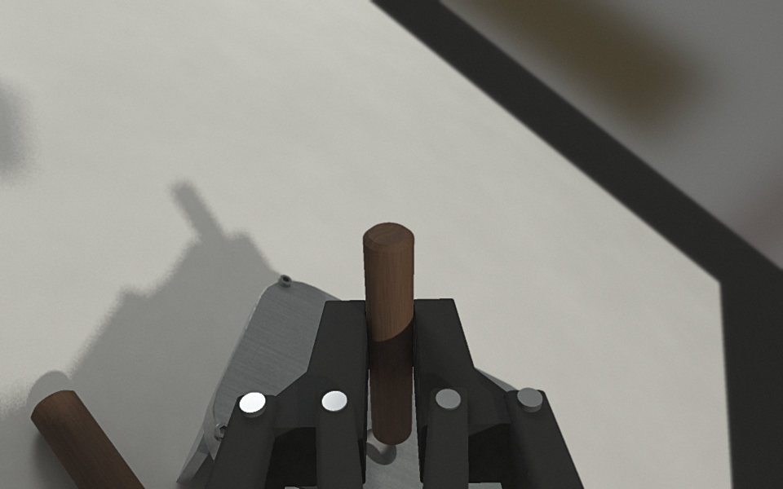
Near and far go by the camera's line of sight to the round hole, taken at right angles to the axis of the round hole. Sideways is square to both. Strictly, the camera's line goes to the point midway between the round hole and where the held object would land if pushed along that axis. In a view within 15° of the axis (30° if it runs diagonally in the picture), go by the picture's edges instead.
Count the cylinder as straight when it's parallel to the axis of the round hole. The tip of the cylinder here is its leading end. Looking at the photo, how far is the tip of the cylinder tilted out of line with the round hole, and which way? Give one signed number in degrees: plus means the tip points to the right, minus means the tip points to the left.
26.1°
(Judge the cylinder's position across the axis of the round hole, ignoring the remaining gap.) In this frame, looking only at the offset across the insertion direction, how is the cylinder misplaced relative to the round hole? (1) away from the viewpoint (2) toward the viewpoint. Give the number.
2
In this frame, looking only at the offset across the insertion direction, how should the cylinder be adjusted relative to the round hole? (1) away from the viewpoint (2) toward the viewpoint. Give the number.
1
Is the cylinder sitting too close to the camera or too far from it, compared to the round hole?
Too close
